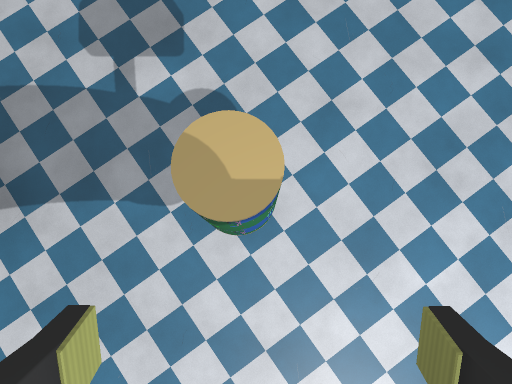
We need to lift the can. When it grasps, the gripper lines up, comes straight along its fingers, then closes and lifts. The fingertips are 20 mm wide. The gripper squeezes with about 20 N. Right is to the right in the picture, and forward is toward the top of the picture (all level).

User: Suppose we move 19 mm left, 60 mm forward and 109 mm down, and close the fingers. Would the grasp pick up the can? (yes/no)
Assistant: yes
